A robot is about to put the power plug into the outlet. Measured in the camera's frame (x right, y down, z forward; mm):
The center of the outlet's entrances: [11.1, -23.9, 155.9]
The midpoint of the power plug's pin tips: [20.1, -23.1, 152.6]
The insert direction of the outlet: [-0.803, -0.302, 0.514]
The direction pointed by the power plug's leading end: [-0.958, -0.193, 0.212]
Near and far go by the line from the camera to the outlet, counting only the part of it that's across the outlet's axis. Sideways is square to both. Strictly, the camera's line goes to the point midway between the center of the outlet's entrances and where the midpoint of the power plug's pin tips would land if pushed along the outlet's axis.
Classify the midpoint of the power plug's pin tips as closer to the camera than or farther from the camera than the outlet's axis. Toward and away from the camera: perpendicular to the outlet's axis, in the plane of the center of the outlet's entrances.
Farther
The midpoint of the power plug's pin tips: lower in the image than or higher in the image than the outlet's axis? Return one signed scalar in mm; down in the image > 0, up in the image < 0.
-2.0
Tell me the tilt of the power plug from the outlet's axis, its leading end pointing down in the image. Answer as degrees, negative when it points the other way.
+5
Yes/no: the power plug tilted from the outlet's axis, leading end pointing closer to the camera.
Yes
